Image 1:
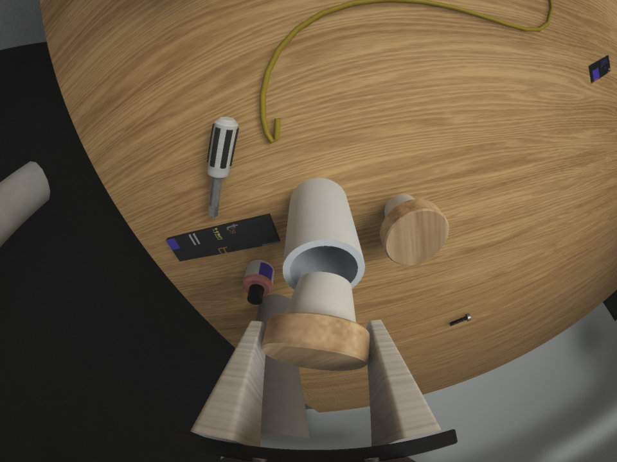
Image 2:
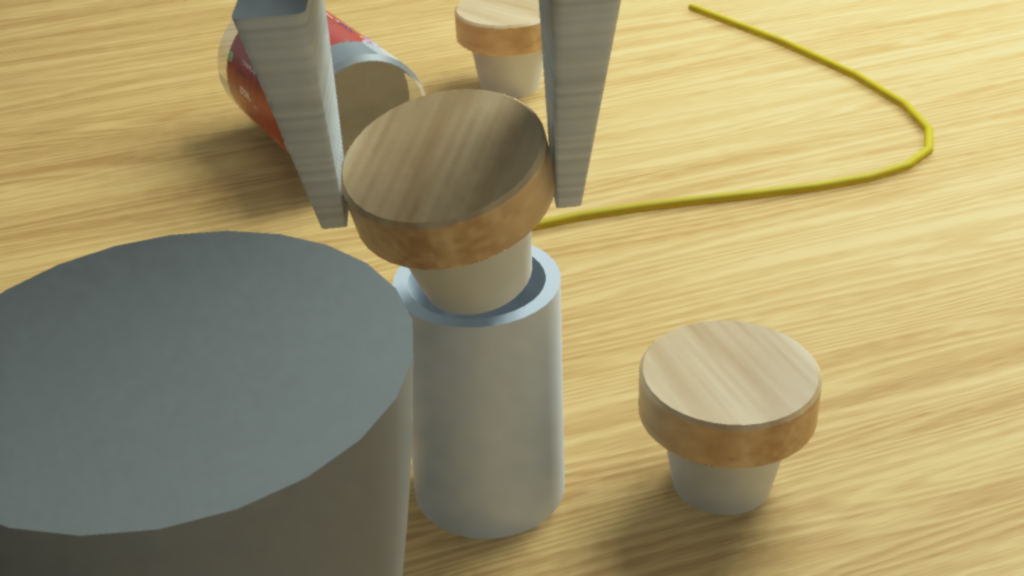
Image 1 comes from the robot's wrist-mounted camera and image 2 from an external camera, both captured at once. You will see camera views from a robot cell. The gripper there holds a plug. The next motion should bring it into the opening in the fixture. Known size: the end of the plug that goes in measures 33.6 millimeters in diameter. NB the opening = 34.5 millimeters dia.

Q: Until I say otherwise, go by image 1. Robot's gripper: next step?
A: Swing the plug's tail end 10.4° right and 11.1° towards the camera, pivoting on its leading end. Move the plug 5 mm towards the camera. Then slide it straight in.
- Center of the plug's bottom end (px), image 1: [324, 286]
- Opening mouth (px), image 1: [324, 272]
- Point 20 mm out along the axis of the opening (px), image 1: [326, 303]
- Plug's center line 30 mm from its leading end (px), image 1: [316, 343]
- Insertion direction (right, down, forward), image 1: [-0.01, -0.59, 0.81]
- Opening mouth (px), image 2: [476, 279]
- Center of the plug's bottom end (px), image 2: [477, 273]
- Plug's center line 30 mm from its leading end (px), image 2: [449, 181]
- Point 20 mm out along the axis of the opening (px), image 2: [472, 209]
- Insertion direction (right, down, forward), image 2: [0.04, 0.84, 0.55]
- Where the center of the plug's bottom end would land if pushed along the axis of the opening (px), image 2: [478, 290]
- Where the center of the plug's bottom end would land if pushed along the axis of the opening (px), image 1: [324, 279]
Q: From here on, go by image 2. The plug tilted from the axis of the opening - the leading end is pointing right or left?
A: Right
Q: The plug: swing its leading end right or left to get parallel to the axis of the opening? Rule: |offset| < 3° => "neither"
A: Left
